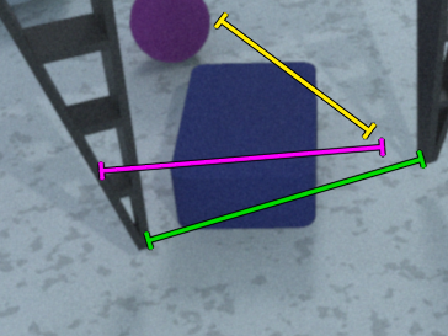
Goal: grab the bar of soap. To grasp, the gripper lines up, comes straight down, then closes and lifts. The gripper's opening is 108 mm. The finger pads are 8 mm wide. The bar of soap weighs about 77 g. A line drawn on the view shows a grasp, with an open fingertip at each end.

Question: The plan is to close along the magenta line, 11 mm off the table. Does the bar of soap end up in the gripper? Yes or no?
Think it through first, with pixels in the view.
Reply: Open fingertips: (101, 170) and (382, 147)
Way in: clear.
The fingers overlap it by 13 mm from their tips.
Width at the pads: 52 mm
Once gripped, the pads press on it about 5° from head-on.
Weight: about 77 g
Center of mass: (250, 140), 11 mm horizontally from the middle of where it's gripped
The pads can hold that.
Answer: Yes
